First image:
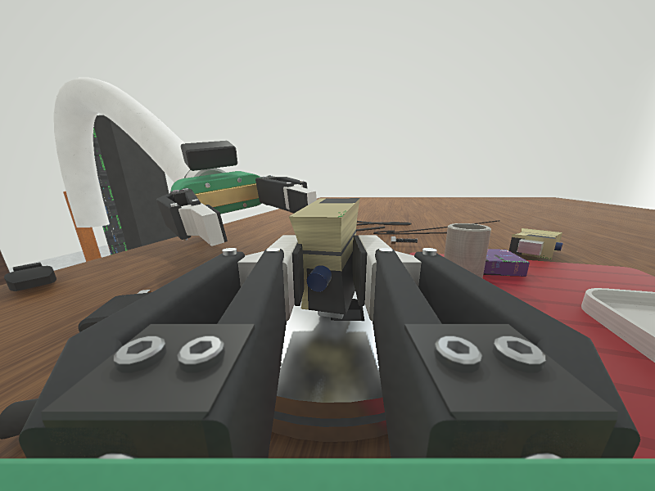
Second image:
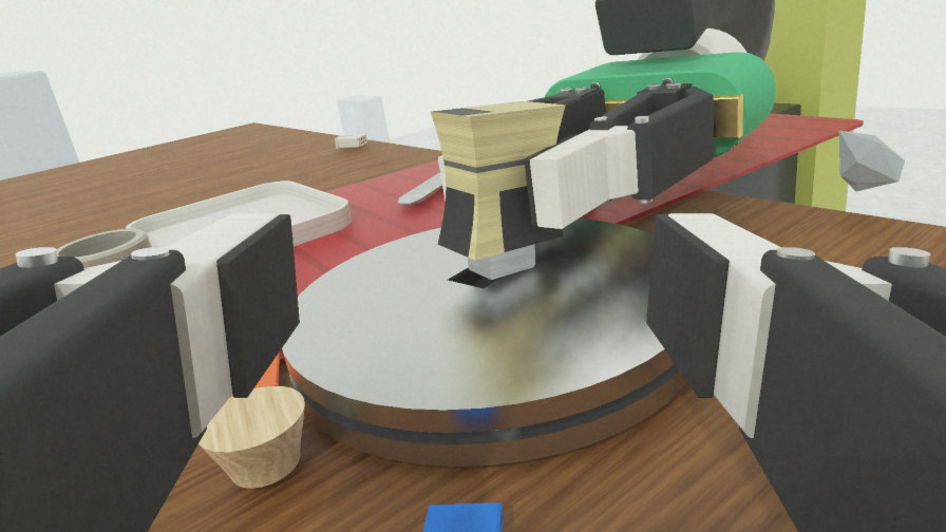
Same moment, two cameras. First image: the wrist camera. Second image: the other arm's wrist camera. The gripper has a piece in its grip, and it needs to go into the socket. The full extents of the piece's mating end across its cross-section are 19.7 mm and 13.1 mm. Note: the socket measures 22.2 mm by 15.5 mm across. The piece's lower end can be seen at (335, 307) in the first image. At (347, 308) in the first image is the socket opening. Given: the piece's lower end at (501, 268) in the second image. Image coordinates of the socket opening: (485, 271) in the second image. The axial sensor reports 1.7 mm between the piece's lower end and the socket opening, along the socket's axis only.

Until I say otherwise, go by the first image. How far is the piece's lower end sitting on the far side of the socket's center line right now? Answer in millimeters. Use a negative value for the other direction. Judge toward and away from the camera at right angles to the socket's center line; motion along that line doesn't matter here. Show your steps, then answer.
The first image: tip at (335, 307), socket at (347, 308)
The second image: tip at (501, 268), socket at (485, 271)
Let g be the gap along the axis, d the offset away from the first image's camera, and s the offset to the right in the first image
s ≈ -6.6 mm
In the first image it looks 0.9 mm out along the axis: 0.87 g + 0.49 d + 0.01 s = 0.9
In the second image it looks 0.1 mm out along the axis: 0.92 g - 0.3 d + 0.26 s = 0.1
Solving: g = 1.7 mm, d = -1.0 mm
=> -1.0
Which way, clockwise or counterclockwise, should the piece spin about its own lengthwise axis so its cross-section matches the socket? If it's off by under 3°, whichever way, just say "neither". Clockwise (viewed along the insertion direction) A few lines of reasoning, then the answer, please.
Across its tip, its midline runs from (324, 305) to (346, 308)
Matched to the socket, that would run from (324, 307) to (346, 306)
So it's rolled about 14° clockwise
=> Counterclockwise
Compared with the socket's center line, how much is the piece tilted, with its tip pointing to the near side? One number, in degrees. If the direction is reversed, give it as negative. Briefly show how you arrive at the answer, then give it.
If it were straight, the piece would be seen about 61° from end-on
It's seen about 55° from end-on
Its rear end leans 61 - 55 = 6° to the near side, so its tip points to the far side
=> -6
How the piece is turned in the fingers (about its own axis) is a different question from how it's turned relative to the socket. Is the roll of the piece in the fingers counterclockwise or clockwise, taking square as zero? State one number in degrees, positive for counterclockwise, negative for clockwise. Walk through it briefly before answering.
Across its tip, its midline runs from (324, 305) to (346, 308)
Square in the fingers, that would run from (323, 307) to (346, 306)
So it's rolled about 17° clockwise
=> -17
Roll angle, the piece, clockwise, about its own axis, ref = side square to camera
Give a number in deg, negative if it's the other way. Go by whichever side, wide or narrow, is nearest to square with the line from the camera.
18
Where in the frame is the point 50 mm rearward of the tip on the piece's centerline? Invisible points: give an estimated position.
(329, 217)
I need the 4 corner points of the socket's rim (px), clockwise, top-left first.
(334, 299), (360, 299), (363, 320), (332, 319)
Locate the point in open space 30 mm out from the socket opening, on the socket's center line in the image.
(347, 257)
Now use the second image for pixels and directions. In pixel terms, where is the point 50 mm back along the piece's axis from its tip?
(498, 125)
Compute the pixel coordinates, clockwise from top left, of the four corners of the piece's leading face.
(469, 270), (511, 258), (533, 267), (491, 279)
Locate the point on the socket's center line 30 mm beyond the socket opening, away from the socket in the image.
(475, 191)
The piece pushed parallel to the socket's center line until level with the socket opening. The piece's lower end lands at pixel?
(502, 273)
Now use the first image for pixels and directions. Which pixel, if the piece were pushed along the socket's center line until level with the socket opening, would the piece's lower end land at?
(335, 309)
